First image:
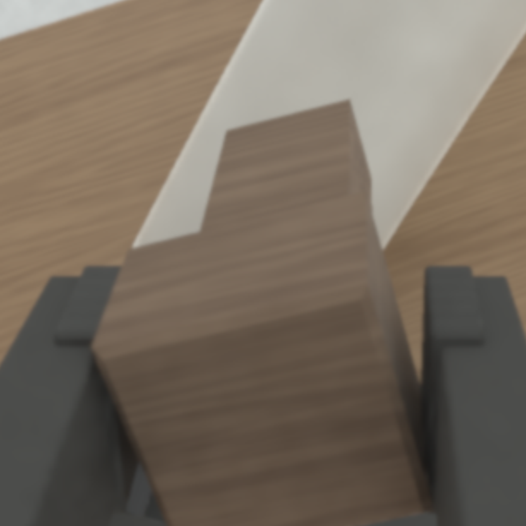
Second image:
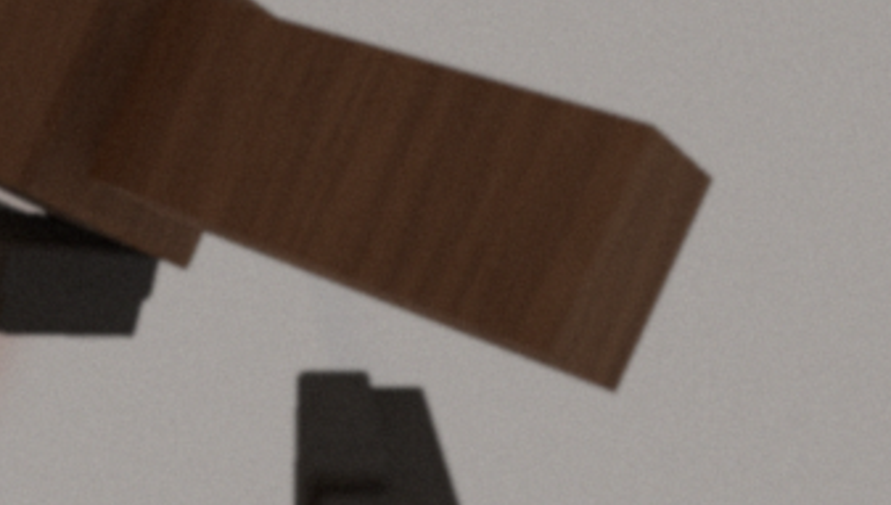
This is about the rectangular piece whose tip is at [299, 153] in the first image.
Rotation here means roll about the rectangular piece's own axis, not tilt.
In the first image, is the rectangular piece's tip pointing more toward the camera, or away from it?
away

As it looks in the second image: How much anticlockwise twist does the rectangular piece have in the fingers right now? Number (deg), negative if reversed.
-15

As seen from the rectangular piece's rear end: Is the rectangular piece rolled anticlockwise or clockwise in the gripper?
anticlockwise

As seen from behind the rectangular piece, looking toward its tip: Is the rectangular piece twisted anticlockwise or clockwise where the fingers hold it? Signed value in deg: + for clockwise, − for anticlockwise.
-15
